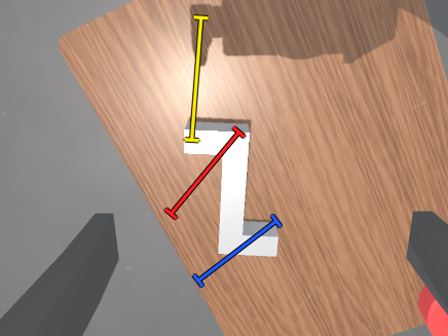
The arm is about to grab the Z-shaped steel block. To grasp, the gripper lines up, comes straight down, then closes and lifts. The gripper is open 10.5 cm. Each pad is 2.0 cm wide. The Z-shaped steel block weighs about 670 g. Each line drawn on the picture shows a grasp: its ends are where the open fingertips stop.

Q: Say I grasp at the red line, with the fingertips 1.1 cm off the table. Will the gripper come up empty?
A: Yes.
